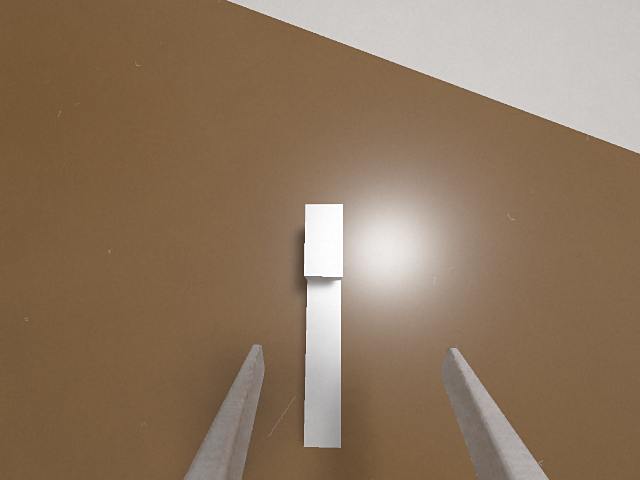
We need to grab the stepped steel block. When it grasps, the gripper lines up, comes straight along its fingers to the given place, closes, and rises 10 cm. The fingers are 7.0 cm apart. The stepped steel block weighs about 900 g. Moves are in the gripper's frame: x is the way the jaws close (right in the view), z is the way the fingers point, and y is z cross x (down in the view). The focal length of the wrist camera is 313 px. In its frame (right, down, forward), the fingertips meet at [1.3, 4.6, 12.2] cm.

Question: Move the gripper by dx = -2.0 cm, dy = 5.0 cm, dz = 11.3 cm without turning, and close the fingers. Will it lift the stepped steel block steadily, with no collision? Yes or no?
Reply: Yes

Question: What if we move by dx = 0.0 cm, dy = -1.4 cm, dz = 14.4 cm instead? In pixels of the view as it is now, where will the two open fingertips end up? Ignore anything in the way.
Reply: [296, 194] and [387, 195]

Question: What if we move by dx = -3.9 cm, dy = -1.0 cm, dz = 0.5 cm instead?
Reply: [163, 327] and [342, 330]

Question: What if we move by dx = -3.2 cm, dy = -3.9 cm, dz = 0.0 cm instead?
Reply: [156, 272] and [365, 274]

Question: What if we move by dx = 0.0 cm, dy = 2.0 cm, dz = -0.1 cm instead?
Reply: [266, 393] and [436, 397]
